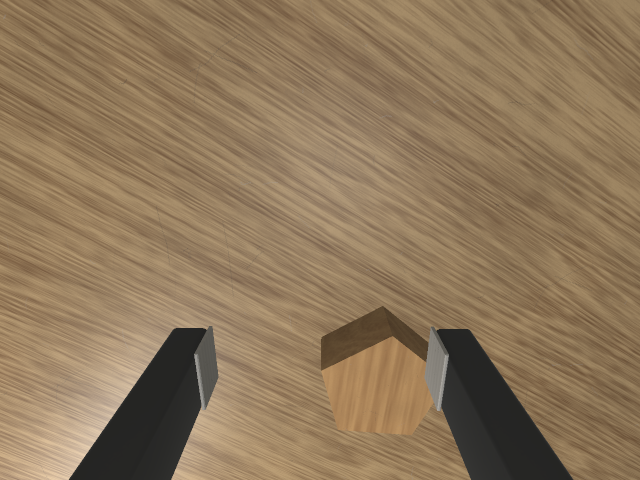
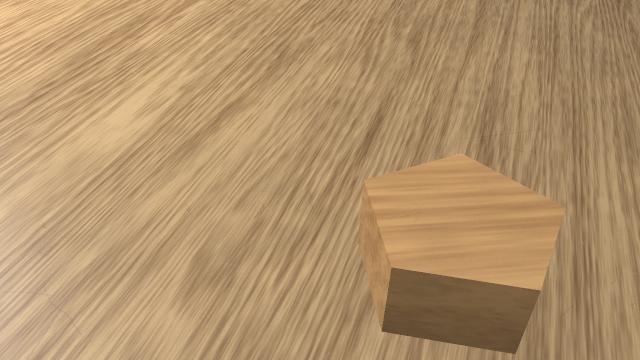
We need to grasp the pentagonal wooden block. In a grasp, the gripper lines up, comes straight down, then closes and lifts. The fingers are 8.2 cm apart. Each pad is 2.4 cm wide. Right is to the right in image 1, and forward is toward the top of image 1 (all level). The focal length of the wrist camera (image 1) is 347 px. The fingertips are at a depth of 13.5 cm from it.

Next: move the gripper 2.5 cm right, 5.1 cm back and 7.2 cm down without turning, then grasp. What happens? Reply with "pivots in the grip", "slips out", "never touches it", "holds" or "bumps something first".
bumps something first

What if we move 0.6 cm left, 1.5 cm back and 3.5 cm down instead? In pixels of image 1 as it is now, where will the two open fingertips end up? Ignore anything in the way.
(228, 330) and (392, 331)

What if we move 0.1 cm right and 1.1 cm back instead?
(221, 375) and (427, 376)

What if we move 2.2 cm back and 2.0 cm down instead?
(232, 364) and (410, 364)

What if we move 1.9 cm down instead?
(228, 323) and (415, 324)
